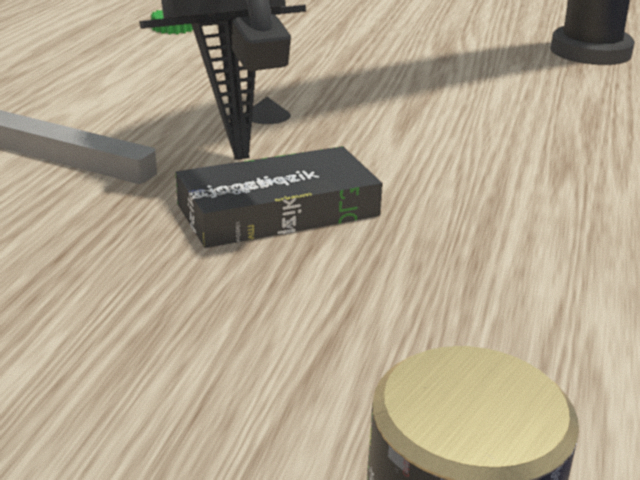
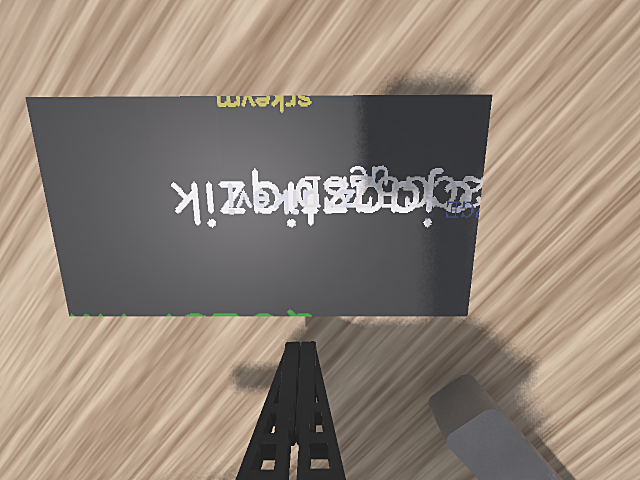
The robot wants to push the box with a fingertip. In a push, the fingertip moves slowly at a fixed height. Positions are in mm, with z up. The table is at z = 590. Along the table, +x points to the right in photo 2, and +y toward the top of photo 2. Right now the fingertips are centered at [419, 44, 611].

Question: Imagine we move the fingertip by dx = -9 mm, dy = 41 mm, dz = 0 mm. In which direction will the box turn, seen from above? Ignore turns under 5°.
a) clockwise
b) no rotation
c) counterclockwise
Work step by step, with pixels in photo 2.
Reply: The push goes from [301, 347] to [271, 239].
In photo 2, it goes mostly up.
The center of mass is at [270, 209]. Projected to the push's height, it's at [266, 212].
The push's line passes through the center of mass.
Pushing up, through the center of mass, slides it with almost no turn.
Answer: b

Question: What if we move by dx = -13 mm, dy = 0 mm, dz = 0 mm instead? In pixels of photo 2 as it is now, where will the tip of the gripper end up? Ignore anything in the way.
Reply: [266, 347]
